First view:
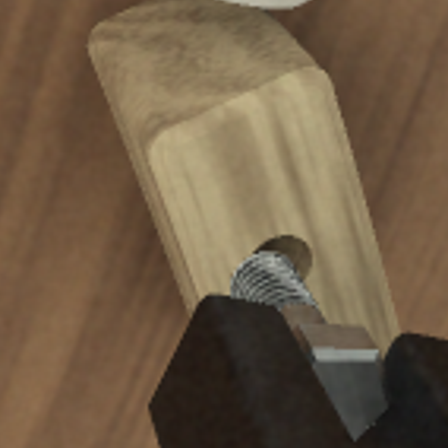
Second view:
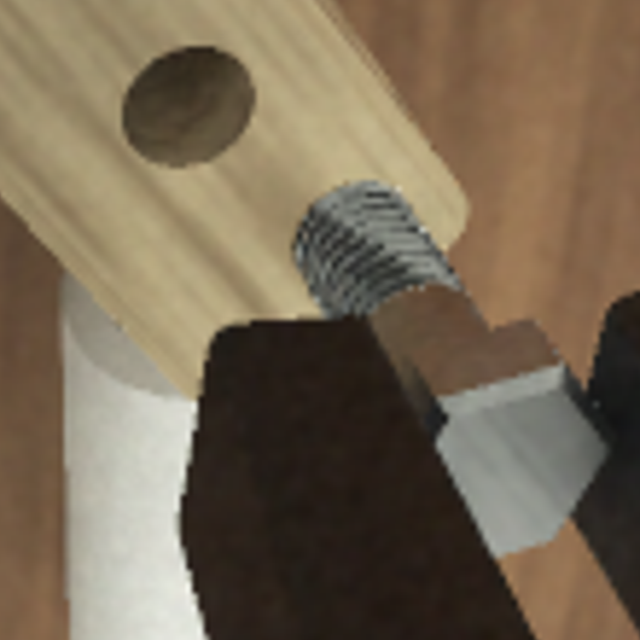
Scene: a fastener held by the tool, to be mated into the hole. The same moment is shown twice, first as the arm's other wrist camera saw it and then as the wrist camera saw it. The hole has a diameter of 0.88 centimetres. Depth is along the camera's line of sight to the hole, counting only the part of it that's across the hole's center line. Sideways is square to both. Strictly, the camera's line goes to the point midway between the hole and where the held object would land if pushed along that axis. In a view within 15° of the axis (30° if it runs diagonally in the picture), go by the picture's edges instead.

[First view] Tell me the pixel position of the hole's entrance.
[278, 266]
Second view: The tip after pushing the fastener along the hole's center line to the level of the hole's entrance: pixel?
[300, 145]
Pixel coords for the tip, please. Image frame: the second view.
[350, 233]
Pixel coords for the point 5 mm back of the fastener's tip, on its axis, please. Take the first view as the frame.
[274, 302]
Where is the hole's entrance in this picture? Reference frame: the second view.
[188, 107]
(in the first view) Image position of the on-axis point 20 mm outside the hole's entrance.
[335, 359]
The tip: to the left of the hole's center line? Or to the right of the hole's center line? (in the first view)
Left
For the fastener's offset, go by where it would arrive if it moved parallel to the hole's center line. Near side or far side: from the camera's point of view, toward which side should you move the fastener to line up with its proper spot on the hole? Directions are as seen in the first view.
Far side
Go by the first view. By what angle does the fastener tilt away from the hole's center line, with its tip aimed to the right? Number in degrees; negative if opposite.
1
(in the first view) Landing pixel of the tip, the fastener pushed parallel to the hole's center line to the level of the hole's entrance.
[233, 232]
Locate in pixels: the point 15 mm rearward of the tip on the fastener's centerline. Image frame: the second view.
[437, 374]
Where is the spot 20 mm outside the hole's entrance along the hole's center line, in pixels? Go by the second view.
[275, 278]
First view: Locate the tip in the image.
[261, 280]
